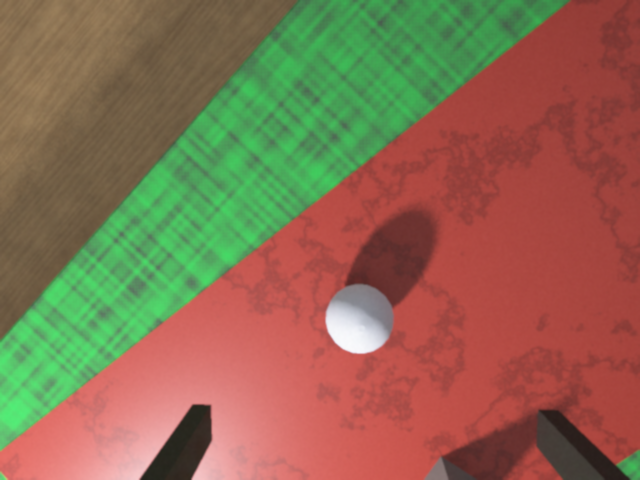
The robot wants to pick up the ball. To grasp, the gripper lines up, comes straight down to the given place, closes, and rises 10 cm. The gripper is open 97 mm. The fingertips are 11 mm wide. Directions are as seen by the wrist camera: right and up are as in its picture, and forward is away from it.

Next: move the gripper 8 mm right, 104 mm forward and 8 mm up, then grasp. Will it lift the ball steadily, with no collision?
No.

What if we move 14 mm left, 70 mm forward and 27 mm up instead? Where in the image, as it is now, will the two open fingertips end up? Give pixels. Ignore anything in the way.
(222, 300) and (428, 301)

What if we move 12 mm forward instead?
(221, 405) and (516, 410)

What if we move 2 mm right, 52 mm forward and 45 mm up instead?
(247, 264) and (475, 264)

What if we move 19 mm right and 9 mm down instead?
(275, 451) and (601, 458)
